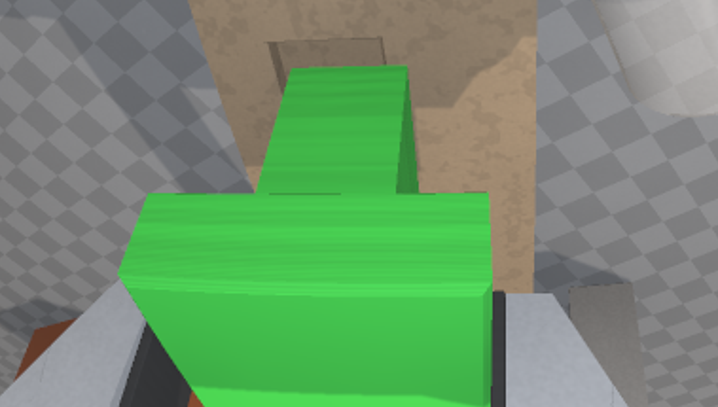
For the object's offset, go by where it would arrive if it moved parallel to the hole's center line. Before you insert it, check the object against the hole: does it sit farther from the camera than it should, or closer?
Farther
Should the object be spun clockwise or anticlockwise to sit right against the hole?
anticlockwise
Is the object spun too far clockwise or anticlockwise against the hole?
clockwise
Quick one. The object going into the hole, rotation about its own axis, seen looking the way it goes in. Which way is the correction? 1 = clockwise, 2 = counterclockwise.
2
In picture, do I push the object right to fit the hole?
No
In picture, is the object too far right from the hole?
Yes
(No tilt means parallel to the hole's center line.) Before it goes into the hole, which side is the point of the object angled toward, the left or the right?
It's angled toward the left.
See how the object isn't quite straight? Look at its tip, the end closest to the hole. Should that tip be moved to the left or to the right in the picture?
Right
